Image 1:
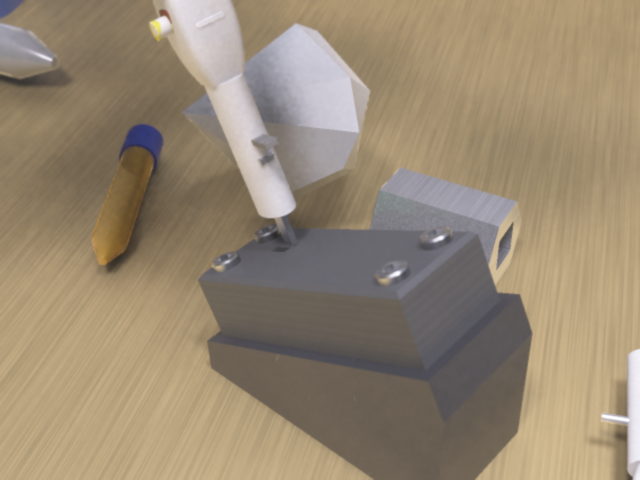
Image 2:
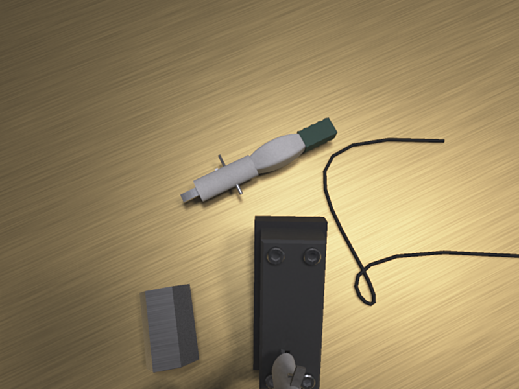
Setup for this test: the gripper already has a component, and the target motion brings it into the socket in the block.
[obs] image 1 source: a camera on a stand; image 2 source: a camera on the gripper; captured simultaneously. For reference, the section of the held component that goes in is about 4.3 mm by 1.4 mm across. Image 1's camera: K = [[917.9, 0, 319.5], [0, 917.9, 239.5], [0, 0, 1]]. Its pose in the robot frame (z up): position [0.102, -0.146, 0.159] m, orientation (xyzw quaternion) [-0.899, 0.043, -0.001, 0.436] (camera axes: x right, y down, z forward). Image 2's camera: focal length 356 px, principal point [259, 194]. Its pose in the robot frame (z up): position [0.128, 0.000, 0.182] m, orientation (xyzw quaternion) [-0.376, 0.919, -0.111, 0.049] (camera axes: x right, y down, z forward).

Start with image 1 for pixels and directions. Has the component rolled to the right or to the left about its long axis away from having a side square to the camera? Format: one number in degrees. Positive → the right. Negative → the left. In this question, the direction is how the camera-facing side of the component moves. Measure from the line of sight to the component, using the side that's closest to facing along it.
19
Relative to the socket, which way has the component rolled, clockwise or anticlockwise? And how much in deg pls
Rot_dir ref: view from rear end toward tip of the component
17° clockwise
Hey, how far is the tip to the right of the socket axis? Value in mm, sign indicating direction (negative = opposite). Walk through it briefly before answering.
Tip at [290, 241], socket at [280, 249]
Gap along the axis ≈ 0.6 mm
Pushed straight in, it lands at [291, 244]
Its miss has a component of 12.6 px to the right
Scale that way ≈ 4.51 px/mm
Offset = 12.6 / 4.51 = 2.8 mm
Answer: 2.8
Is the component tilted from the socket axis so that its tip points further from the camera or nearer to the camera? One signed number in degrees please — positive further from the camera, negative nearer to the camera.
5
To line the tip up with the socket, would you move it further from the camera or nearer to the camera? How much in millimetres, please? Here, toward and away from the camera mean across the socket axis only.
0.5 mm nearer
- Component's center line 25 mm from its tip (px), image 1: [249, 141]
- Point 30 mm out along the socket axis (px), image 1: [228, 125]
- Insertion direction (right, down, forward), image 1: [0.35, 0.88, 0.33]
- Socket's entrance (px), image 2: [287, 356]
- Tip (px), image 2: [280, 354]
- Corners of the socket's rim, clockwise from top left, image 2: [284, 350], [290, 350], [289, 361], [284, 361]
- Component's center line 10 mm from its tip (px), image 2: [283, 370]
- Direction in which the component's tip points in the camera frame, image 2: [-0.04, -0.13, 0.99]
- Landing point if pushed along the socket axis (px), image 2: [280, 353]
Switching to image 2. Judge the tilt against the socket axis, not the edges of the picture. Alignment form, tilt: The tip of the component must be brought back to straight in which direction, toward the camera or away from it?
The tip must be brought back 3° toward the camera.
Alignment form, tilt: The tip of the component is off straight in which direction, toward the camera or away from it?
The tip is off straight by 3° away from the camera.
